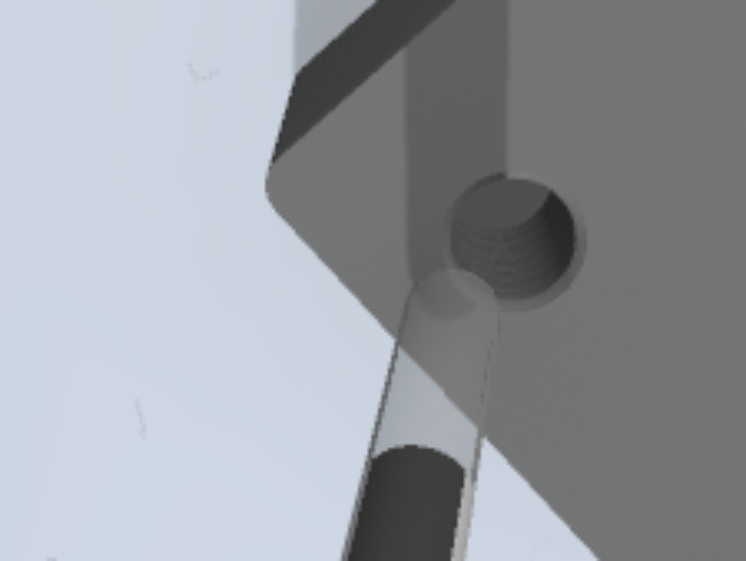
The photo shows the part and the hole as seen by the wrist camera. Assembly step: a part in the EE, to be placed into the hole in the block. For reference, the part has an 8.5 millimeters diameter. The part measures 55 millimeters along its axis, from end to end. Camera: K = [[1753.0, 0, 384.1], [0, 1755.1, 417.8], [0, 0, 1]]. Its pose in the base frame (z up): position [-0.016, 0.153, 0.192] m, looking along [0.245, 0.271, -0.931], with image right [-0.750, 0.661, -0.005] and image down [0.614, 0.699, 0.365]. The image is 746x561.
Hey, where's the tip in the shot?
(454, 307)

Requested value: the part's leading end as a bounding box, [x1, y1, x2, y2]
[410, 269, 497, 345]

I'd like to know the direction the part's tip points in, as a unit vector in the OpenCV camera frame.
[0.13, -0.55, 0.82]

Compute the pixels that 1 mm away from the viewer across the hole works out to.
11.0

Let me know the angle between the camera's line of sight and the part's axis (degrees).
31

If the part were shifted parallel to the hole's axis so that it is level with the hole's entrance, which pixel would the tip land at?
(453, 301)

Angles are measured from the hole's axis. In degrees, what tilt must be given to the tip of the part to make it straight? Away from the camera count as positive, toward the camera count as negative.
+11°

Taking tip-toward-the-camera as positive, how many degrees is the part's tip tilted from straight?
11 degrees

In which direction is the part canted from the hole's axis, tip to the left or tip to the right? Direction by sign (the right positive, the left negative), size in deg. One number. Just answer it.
+9

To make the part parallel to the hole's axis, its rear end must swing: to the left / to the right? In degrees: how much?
9° right

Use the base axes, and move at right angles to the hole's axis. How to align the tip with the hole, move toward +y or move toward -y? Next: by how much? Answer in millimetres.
1 mm -y

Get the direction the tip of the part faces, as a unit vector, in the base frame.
[-0.24, -0.07, -0.97]

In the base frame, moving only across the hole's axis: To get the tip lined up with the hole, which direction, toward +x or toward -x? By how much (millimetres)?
7 mm -x

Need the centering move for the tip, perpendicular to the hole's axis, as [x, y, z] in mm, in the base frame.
[-7.4, -0.6, 0.0]

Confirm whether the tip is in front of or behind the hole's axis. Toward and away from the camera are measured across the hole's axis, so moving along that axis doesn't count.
behind

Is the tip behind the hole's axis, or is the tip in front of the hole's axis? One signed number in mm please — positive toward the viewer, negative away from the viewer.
-4

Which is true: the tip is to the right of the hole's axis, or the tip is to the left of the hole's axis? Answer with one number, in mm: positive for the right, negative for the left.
-6

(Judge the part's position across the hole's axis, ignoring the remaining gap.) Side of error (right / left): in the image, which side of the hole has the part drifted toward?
Left

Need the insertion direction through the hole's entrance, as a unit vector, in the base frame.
[0.00, 0.00, -1.00]
